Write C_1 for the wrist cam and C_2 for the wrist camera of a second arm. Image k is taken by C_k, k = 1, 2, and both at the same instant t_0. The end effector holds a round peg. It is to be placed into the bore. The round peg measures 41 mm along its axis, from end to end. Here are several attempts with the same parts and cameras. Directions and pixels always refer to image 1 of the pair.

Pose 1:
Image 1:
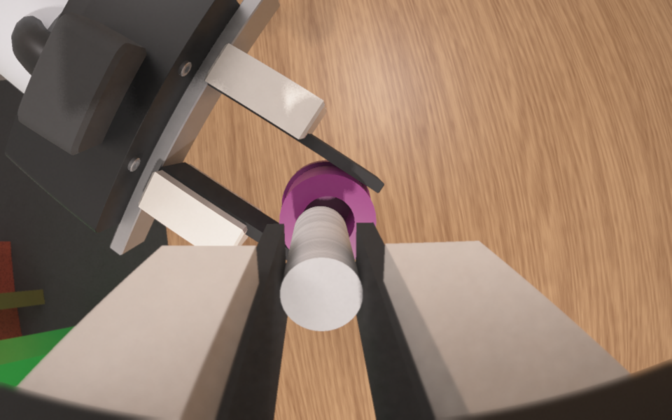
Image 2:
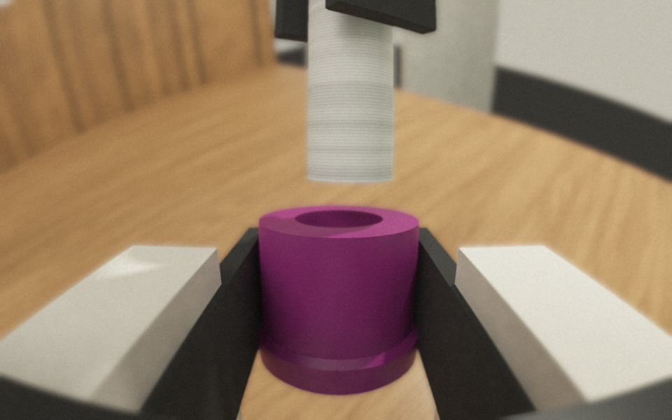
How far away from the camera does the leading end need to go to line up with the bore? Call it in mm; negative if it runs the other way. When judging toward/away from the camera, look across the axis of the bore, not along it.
-0.7
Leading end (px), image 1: (320, 232)
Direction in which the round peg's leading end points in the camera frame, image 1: [-0.05, -0.24, 0.97]

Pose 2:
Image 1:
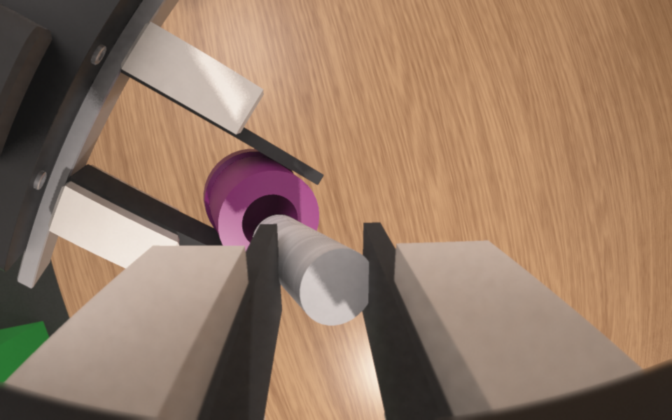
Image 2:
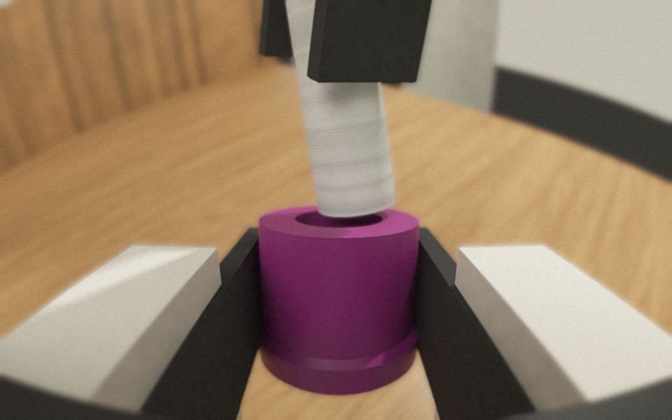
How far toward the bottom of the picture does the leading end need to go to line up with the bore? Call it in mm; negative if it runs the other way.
-5.4
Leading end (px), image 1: (278, 241)
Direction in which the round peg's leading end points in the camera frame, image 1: [-0.42, -0.14, 0.90]

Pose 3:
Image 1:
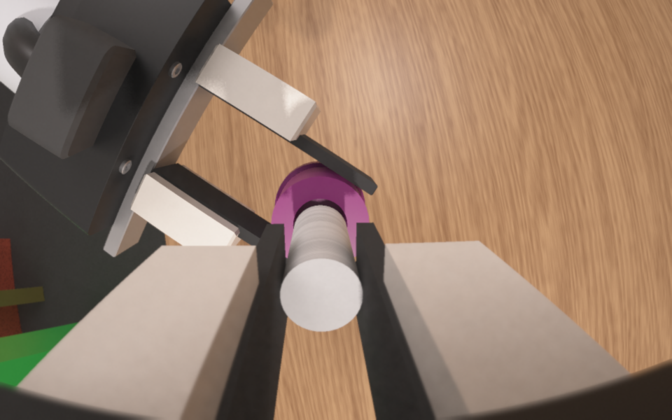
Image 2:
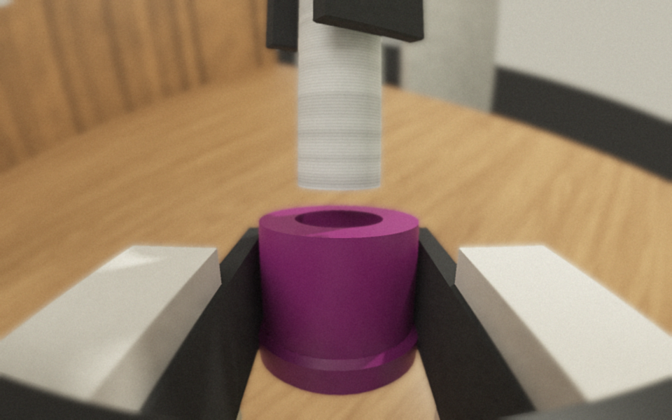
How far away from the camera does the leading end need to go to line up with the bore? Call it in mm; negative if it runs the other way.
0.0
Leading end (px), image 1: (320, 231)
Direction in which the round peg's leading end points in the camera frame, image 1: [-0.05, -0.25, 0.97]

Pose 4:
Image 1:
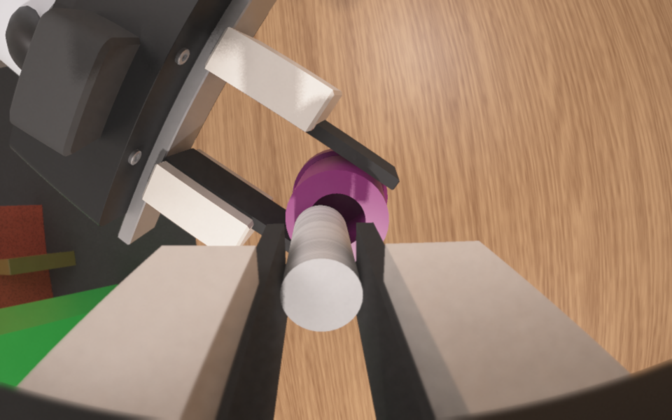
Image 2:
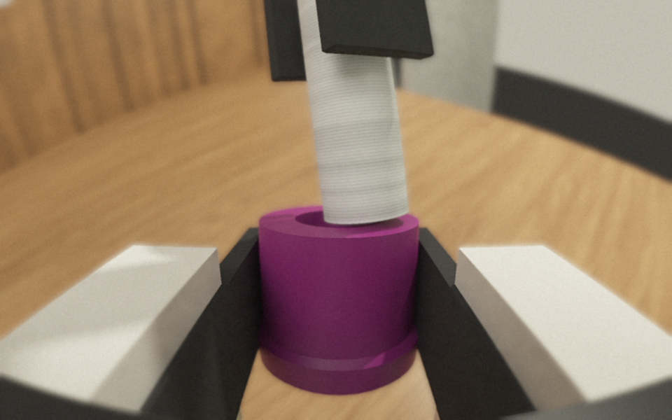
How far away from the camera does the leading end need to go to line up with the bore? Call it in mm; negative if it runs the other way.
-3.6
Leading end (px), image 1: (320, 231)
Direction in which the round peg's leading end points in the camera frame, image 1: [-0.05, -0.25, 0.97]

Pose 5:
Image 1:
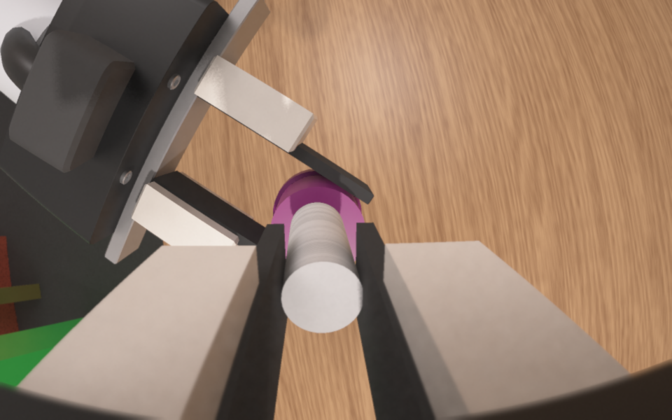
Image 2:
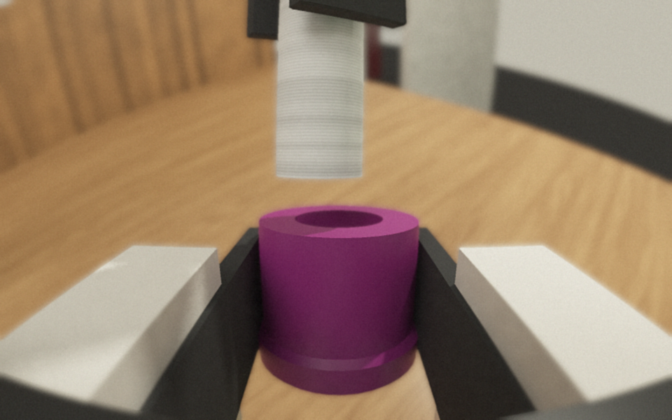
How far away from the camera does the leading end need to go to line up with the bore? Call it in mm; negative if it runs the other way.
4.5
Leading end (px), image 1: (317, 228)
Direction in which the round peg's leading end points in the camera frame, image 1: [-0.08, -0.28, 0.96]
